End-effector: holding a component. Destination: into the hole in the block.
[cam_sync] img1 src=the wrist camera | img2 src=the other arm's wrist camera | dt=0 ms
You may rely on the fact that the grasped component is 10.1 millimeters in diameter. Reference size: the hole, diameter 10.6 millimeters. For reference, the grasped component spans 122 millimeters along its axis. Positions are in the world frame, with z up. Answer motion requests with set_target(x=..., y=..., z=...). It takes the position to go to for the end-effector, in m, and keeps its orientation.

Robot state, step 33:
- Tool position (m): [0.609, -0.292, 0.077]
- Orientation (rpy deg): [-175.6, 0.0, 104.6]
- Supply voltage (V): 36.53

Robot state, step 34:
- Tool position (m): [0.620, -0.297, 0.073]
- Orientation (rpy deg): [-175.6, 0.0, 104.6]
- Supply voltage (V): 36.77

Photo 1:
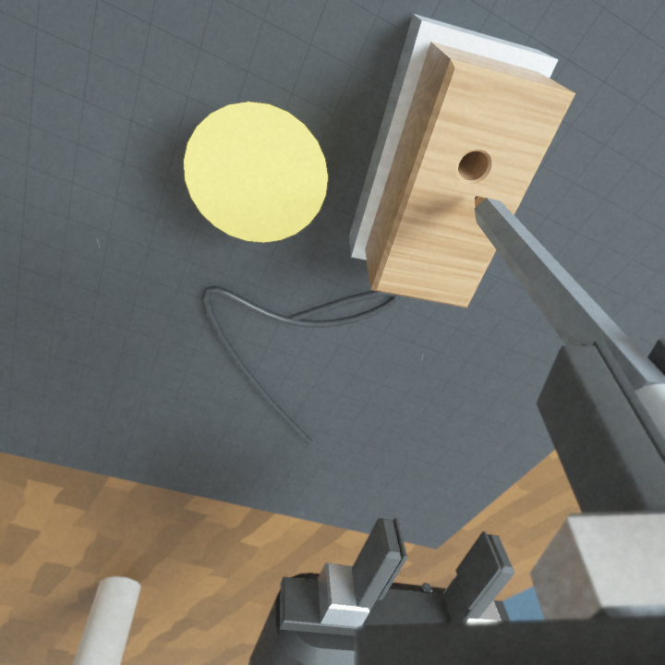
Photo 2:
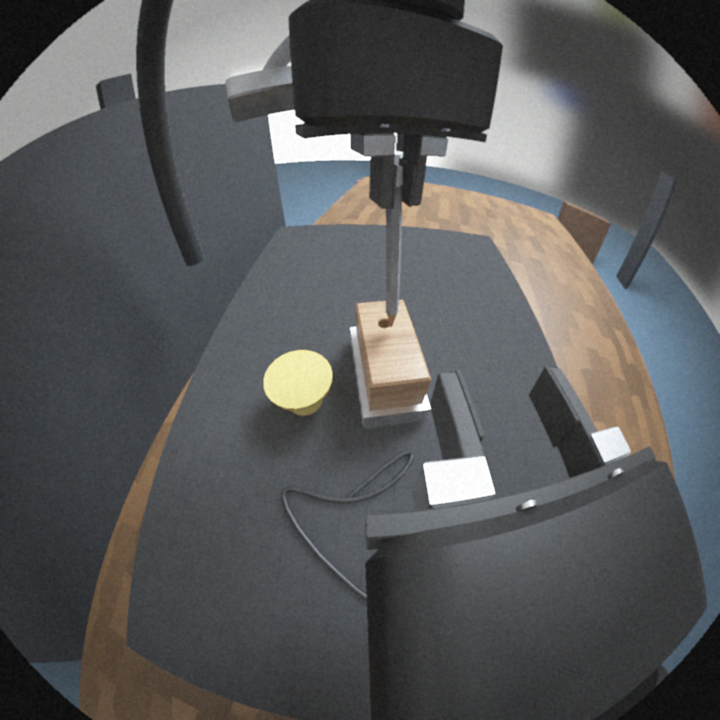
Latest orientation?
[-175.6, 0.0, 104.6]
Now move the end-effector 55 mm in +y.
set_target(x=0.620, y=-0.242, z=0.073)
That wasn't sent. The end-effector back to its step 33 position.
set_target(x=0.609, y=-0.292, z=0.077)
